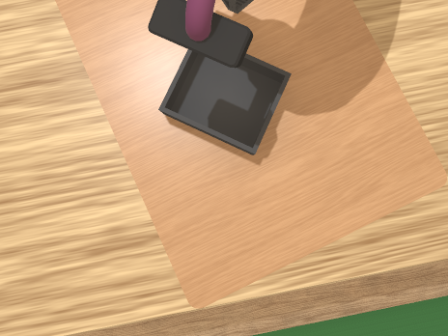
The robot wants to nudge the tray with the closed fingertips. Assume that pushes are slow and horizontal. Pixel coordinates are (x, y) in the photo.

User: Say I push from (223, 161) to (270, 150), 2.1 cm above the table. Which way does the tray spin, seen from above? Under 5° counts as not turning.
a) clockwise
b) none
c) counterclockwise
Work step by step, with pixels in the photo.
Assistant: In the photo, it goes mostly right.
The center of mass is at (225, 95).
The push's line passes below the center of mass.
Pushing right, below the center of mass, turns it counterclockwise.
Answer: c
